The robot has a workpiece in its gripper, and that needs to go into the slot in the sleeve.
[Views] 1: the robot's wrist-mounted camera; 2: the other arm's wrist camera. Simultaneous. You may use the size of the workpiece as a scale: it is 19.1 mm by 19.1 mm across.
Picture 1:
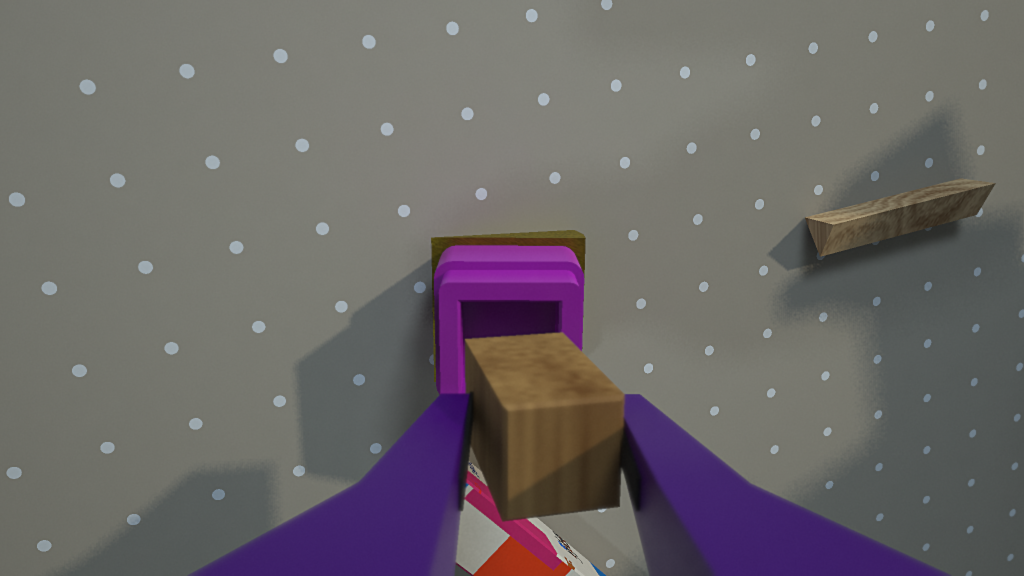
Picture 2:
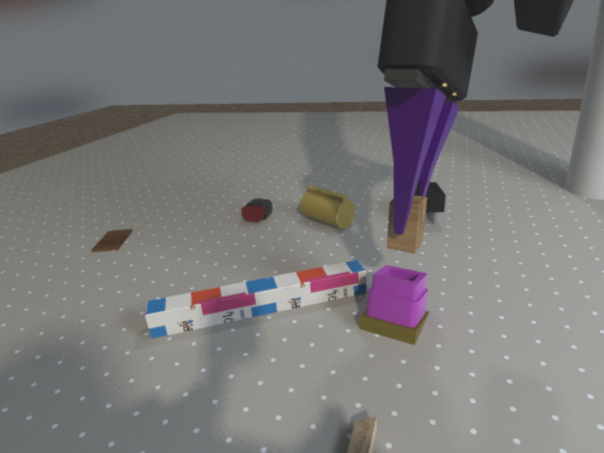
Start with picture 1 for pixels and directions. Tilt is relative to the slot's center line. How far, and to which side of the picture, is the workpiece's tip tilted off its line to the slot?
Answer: 13° to the left

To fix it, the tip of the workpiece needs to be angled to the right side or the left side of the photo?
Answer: It needs to be angled to the right side.
